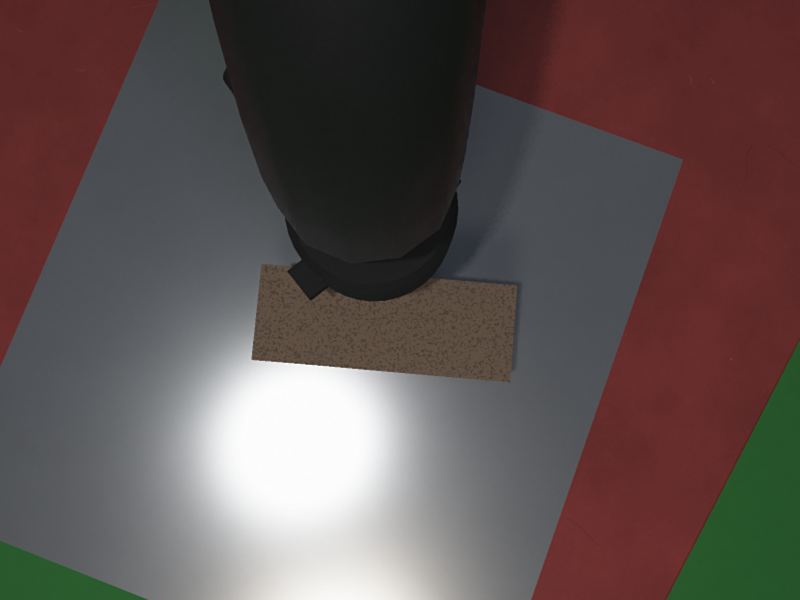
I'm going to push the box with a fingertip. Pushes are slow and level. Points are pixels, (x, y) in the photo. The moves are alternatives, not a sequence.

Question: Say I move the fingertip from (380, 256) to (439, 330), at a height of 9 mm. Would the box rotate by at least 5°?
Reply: Yes

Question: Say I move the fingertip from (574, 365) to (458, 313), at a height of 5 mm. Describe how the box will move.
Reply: It slides, and turns counterclockwise by about 10° (seen from above).

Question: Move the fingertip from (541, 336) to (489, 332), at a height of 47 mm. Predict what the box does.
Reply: It slides along with almost no turn.

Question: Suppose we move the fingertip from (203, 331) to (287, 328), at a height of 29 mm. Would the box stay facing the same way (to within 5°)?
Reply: Yes

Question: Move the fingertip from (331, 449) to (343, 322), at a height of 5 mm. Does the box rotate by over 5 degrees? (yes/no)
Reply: yes

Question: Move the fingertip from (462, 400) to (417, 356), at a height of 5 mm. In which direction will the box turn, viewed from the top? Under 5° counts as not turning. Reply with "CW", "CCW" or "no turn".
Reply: CCW
